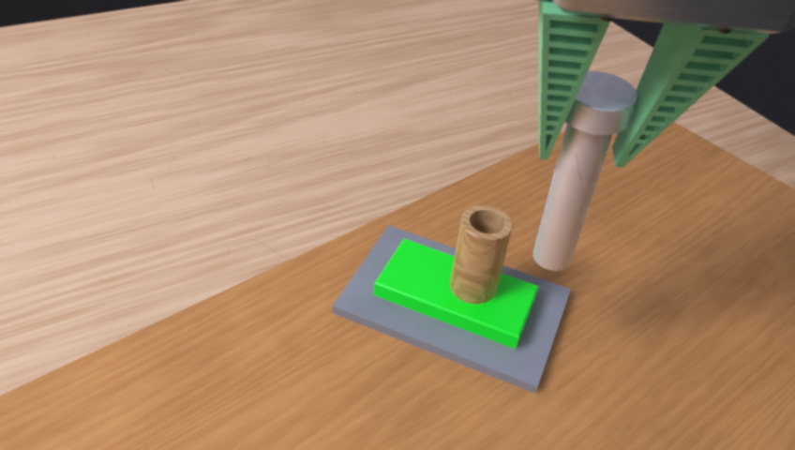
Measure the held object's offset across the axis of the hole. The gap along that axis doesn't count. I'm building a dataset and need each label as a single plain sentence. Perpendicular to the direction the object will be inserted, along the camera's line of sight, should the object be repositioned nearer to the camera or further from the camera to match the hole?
It should be repositioned further from the camera.
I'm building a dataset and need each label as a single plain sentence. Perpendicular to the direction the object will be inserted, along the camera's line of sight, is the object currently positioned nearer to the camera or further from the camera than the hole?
It is positioned nearer to the camera.
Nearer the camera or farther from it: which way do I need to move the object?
Farther from it.
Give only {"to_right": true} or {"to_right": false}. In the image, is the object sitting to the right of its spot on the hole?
{"to_right": true}
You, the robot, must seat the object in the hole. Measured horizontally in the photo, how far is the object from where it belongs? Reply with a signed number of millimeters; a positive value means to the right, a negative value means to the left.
+34 mm
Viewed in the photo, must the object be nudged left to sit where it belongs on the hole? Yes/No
Yes
